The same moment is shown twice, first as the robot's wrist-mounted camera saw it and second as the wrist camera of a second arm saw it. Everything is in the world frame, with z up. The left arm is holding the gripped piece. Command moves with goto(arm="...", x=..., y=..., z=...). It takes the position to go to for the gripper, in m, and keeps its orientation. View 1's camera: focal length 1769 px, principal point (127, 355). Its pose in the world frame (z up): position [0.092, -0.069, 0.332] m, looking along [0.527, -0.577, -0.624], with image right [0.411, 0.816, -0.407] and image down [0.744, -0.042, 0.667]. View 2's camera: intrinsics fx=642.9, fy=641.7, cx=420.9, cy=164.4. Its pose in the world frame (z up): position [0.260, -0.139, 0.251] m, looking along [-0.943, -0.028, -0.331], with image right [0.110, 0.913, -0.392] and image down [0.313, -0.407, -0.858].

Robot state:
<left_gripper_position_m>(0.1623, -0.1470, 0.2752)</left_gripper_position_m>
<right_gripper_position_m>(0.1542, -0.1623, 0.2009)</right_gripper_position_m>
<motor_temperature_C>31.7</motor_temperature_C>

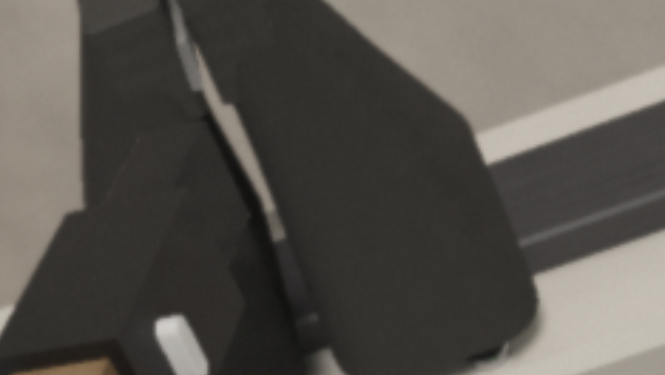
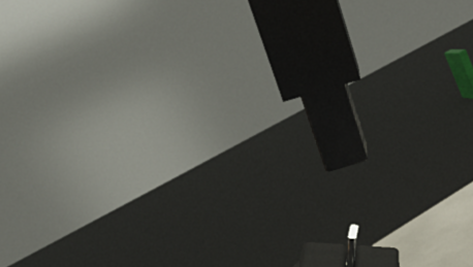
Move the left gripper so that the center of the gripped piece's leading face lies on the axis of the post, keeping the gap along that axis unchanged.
goto(arm="left", x=0.1594, y=-0.1451, z=0.2742)
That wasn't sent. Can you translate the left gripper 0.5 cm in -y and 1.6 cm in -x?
goto(arm="left", x=0.1463, y=-0.1520, z=0.2752)
